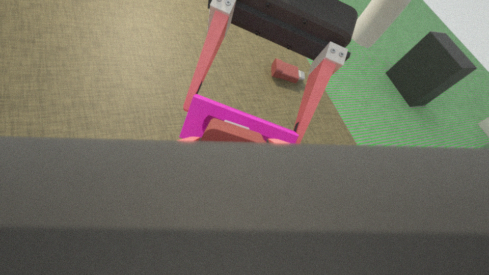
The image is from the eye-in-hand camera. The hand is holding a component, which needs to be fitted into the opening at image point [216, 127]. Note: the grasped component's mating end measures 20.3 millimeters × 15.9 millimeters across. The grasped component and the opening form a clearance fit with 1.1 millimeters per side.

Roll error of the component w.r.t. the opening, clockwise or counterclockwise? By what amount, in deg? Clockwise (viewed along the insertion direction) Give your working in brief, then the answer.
Across its leading end, its midline runs from (220, 127) to (247, 136)
Matched to the opening, that would run from (221, 126) to (247, 136)
So it's rolled about 2° counterclockwise
Answer: 2 deg counterclockwise
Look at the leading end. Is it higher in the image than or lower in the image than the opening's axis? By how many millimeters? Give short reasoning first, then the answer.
Leading end at (234, 131), opening at (216, 127)
Gap along the axis ≈ 24.1 mm
Pushed straight in, it lands at (234, 125)
Its miss has a component of 1.9 px up in the image
Scale that way ≈ 1.3 px/mm
Offset = 1.9 / 1.3 = 1.5 mm
Answer: 1.5 mm higher
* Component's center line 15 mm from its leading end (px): (234, 136)
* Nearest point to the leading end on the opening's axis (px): (214, 133)
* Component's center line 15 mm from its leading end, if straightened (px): (234, 136)
